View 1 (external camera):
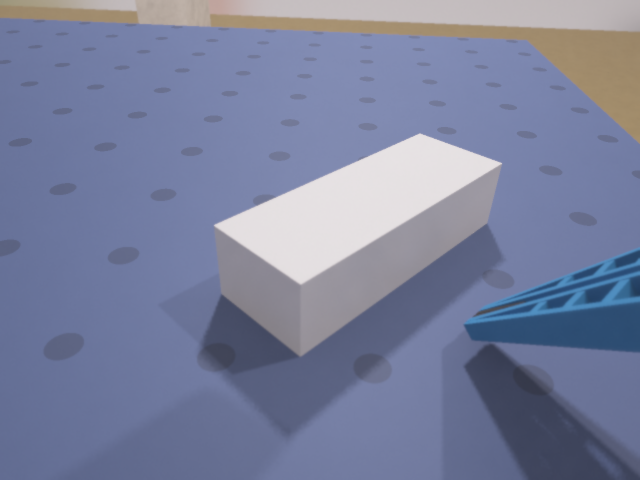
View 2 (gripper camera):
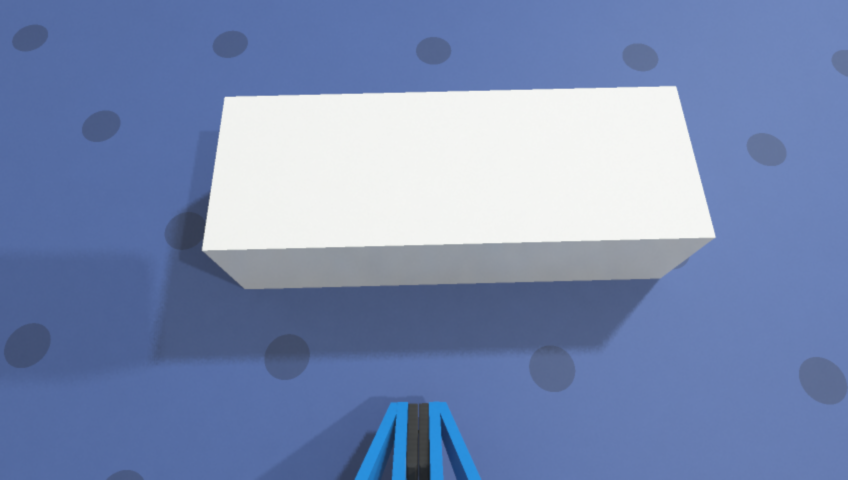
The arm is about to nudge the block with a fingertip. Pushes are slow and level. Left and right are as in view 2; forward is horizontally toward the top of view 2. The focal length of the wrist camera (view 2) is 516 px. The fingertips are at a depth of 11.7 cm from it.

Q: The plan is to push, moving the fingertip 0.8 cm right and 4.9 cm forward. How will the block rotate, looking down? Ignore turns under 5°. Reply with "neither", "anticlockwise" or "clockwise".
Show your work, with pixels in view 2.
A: The push goes from [418, 411] to [451, 213].
In view 2, it goes mostly up.
The center of mass is at [452, 191]. Projected to the push's height, it's at [450, 204].
The push's line passes through the center of mass.
Pushing up, through the center of mass, slides it with almost no turn.
Answer: neither

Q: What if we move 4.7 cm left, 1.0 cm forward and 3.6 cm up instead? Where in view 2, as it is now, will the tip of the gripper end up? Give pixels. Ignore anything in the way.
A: [137, 334]
